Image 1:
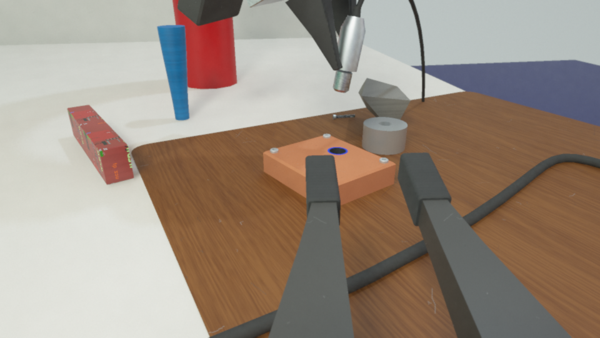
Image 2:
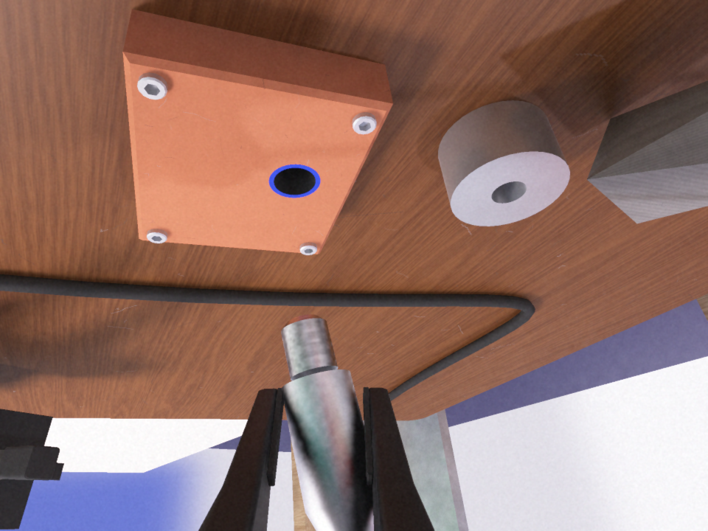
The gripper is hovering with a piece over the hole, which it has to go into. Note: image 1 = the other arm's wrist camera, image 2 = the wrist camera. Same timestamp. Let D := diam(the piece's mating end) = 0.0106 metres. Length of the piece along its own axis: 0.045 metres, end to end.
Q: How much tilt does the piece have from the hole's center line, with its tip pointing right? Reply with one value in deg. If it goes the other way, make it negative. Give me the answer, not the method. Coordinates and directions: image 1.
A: -9.4

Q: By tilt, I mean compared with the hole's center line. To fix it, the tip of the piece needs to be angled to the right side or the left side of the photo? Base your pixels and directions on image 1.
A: It needs to be angled to the right side.

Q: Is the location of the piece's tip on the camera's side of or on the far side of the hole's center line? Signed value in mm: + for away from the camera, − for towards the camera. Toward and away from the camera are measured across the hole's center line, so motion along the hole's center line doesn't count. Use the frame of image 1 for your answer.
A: 0

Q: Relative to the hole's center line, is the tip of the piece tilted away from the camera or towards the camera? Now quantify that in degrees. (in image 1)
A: towards, 4.9 deg

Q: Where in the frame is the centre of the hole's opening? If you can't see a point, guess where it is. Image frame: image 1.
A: (337, 150)

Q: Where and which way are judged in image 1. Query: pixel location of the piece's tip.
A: (340, 91)

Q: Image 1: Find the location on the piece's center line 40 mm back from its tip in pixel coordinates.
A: (353, 25)

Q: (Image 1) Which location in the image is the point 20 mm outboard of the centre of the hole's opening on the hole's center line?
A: (338, 122)

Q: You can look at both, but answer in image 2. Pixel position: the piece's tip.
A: (302, 320)

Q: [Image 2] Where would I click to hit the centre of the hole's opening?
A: (294, 181)

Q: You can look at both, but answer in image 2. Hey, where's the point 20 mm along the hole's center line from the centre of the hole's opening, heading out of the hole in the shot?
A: (298, 243)

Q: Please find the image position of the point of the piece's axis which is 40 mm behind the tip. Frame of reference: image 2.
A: (345, 511)

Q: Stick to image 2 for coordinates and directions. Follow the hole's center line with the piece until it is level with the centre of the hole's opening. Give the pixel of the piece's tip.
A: (294, 181)

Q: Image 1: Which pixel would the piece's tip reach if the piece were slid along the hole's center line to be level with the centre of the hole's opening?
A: (337, 150)

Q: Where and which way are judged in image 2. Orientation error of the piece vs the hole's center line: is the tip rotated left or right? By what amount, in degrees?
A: left, 9.1 deg

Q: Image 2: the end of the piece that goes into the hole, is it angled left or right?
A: left
